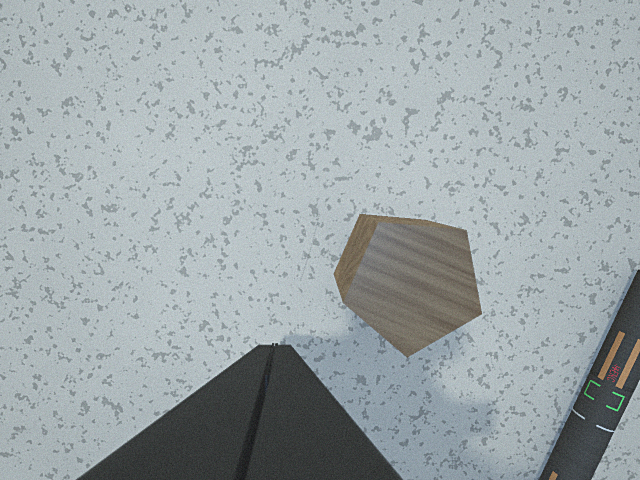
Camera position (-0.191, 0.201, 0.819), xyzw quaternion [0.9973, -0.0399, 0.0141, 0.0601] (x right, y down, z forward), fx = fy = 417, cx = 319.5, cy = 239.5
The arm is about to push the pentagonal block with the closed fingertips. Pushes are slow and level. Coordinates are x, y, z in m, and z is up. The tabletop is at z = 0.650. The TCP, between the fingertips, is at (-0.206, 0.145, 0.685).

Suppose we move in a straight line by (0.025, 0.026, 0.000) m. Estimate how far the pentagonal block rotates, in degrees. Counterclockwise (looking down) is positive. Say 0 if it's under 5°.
-22
